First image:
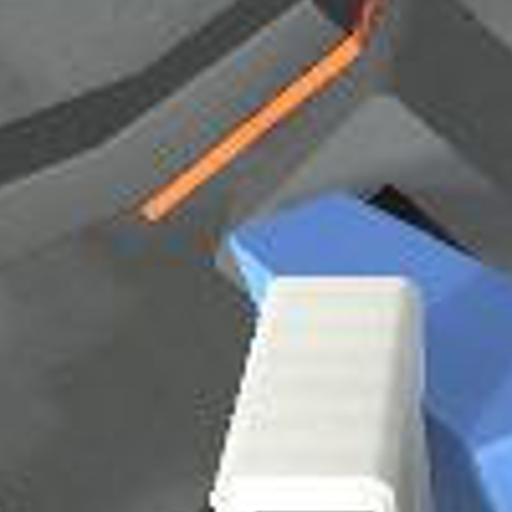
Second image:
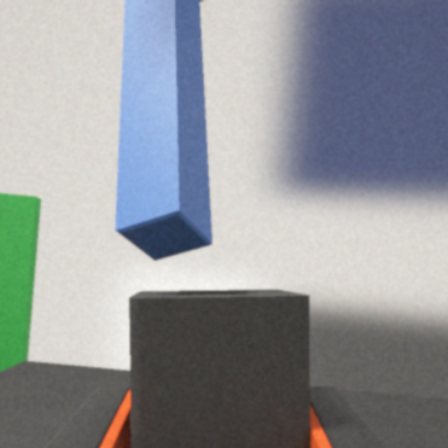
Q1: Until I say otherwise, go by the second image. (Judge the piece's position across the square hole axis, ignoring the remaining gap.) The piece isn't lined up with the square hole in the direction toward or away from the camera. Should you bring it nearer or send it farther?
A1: Farther

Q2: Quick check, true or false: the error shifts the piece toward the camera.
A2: True

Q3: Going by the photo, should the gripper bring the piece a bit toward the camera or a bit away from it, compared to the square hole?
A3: A bit away from the camera, 2.4 mm.

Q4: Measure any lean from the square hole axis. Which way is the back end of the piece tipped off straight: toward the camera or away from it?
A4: The back end is tipped away from the camera.

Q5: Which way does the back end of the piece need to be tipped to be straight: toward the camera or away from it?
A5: The back end needs to be tipped toward the camera.

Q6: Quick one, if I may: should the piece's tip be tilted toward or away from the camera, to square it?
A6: Away

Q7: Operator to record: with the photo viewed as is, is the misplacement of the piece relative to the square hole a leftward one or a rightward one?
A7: Leftward

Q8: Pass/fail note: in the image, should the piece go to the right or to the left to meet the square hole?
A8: To the right
